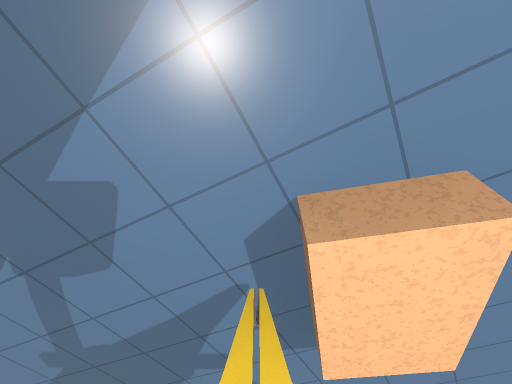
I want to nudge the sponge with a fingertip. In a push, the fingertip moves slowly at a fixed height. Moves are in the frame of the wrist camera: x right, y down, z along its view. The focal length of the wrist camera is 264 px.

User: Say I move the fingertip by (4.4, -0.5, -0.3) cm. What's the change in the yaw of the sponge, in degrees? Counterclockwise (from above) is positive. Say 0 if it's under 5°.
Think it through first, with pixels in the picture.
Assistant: The push goes from (256, 290) to (345, 283).
In the picture, it goes mostly right.
The center of mass is at (383, 291). Projected to the push's height, it's at (379, 282).
The push's line passes through the center of mass.
Pushing right, through the center of mass, slides it with almost no turn.
Answer: 0
